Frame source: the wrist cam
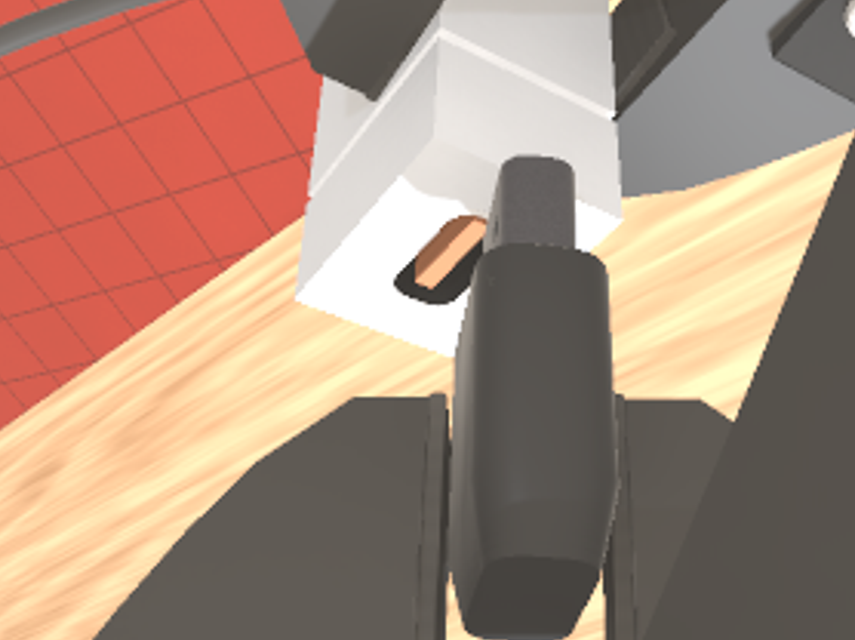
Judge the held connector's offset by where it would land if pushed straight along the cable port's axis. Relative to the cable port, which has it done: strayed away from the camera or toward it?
toward
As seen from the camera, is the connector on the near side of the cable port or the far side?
near
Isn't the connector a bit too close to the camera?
Yes
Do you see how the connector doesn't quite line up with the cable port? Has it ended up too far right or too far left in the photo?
It's ended up too far right.
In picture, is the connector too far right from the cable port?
Yes
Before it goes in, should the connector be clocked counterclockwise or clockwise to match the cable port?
clockwise
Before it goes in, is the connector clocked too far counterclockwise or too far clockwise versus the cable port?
counterclockwise
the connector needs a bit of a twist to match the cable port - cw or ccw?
cw
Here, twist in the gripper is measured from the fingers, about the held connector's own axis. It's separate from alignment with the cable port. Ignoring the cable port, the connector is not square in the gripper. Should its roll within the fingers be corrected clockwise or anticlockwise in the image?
Anticlockwise
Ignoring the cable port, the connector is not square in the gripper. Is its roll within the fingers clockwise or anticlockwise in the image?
Clockwise
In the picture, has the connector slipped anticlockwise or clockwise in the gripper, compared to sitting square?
clockwise
